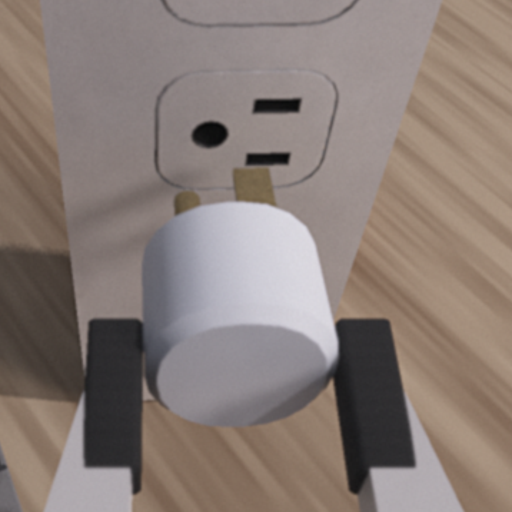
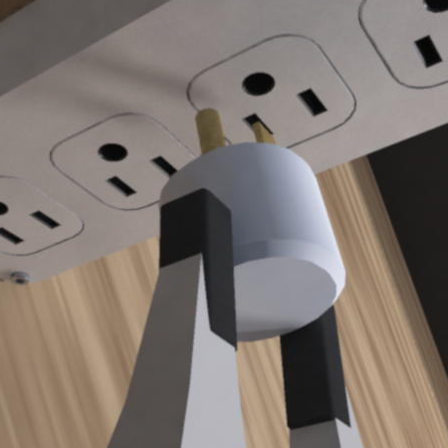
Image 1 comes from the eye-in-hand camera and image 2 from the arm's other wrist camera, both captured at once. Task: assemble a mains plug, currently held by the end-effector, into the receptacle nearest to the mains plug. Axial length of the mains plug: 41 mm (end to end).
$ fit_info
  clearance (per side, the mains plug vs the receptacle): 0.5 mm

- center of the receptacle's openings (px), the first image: [243, 134]
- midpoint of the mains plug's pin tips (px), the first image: [219, 198]
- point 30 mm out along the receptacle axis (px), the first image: [263, 271]
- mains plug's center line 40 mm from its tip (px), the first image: [241, 375]
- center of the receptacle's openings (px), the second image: [272, 101]
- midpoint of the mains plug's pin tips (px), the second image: [223, 131]
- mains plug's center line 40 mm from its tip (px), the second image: [260, 299]
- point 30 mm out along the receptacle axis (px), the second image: [287, 224]
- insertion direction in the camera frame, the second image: [-0.02, -0.83, 0.56]
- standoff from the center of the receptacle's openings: 6.2 mm
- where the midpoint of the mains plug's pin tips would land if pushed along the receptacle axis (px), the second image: [221, 108]
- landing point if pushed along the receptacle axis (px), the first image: [216, 173]
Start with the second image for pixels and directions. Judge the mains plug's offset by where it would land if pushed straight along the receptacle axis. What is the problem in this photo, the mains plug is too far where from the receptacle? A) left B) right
A
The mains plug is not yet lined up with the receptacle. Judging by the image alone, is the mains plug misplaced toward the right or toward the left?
Toward the left
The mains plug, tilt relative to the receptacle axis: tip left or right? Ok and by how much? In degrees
left, 6 degrees
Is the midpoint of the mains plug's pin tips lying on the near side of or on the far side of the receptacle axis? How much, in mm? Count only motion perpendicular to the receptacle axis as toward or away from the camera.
far side, 0.7 mm
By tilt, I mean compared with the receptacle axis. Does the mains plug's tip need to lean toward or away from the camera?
It needs to lean toward the camera.
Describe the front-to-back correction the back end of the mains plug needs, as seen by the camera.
Leaning away from the camera
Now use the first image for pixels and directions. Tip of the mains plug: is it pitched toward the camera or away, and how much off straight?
Away, 8°
